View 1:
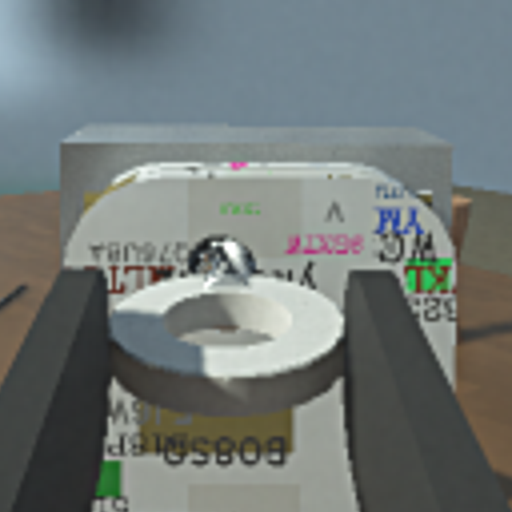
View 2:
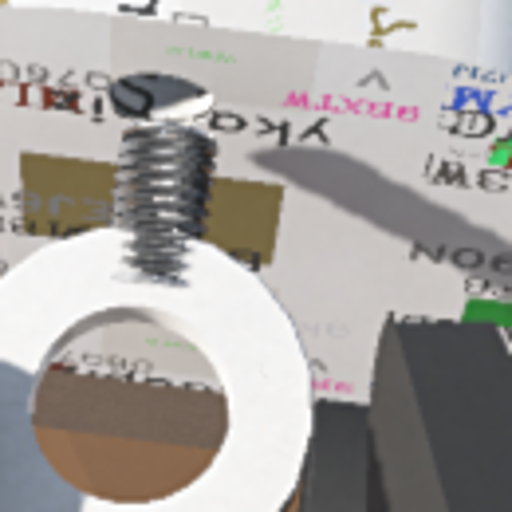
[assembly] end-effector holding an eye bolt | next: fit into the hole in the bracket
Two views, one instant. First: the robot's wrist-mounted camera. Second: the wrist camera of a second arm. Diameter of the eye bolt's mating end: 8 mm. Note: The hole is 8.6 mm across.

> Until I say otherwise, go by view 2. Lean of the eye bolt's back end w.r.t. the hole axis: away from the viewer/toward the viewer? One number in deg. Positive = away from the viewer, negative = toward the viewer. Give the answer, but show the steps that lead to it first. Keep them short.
Tip at x=170, y=137
20 mm back along its center line: x=134, y=386
If it were straight, that would be at x=136, y=373
The difference has a component of 15.7 px away from the viewer
At about 5.15 px/mm, that's 15.7 / 5.15 = 3.0 mm
Its back end leans asin(3.0 / 20) = 9° that way, so its tip points toward the viewer
Final answer: 9
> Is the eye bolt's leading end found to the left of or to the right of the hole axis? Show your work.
Tip at x=170, y=137, hole at x=160, y=100
Gap along the axis ≈ 3.5 mm
Pushed straight in, it lands at x=176, y=98
Its miss has a component of 14.9 px to the right
Scale that way ≈ 12.64 px/mm
Offset = 14.9 / 12.64 = 1.2 mm
Final answer: right
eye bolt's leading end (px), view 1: x=227, y=266
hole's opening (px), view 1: x=218, y=265
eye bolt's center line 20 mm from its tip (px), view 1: x=227, y=330
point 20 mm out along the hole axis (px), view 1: x=218, y=302
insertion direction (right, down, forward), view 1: [-0.03, -0.10, 1.00]
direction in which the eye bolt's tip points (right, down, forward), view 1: [-0.02, -0.25, 0.97]
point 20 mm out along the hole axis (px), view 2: x=127, y=331
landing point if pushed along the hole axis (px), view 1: x=227, y=260
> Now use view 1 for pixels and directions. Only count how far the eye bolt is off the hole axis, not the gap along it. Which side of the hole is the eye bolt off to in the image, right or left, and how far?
Right, 1.2 mm
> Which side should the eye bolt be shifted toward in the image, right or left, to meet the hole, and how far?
Left, 1.2 mm
